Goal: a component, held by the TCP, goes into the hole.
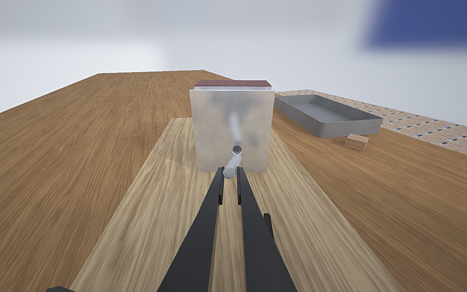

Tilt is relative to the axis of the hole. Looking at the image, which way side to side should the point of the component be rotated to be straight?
Left

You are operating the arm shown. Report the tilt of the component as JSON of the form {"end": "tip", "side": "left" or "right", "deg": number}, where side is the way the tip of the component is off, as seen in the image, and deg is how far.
{"end": "tip", "side": "right", "deg": 6}

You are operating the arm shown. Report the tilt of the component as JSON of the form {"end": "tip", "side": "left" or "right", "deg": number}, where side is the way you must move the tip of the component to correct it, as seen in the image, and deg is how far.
{"end": "tip", "side": "left", "deg": 6}

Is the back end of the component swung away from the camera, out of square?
No
